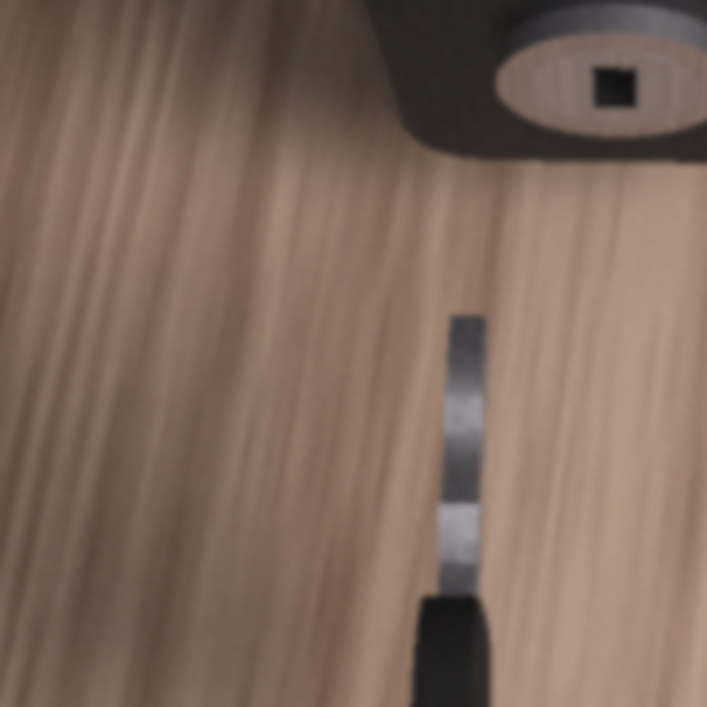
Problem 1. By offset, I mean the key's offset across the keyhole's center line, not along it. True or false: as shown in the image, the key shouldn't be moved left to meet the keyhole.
True
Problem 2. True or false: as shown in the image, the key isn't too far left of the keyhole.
False
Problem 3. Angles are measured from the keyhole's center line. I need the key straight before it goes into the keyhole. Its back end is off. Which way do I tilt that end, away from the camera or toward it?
Away from the camera.
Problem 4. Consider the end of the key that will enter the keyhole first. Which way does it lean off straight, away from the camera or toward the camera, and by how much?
Away from the camera, 3°
